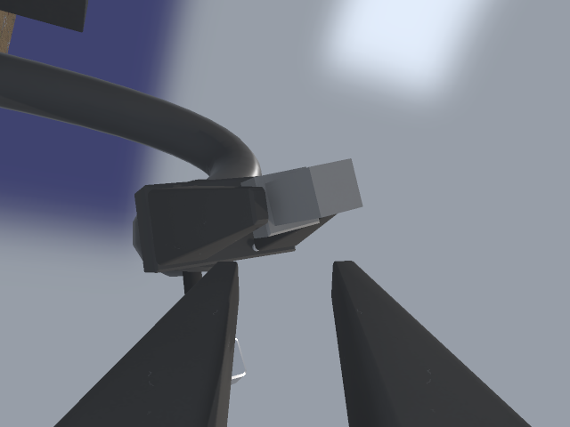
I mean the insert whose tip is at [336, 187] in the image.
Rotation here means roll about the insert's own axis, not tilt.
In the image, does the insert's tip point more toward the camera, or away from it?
Toward
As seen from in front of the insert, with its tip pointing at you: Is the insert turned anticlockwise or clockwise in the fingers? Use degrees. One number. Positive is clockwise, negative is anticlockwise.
-6
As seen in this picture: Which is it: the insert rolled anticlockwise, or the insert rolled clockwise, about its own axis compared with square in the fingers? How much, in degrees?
Anticlockwise, 6°
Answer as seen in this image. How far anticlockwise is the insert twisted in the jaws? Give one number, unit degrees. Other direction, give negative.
6
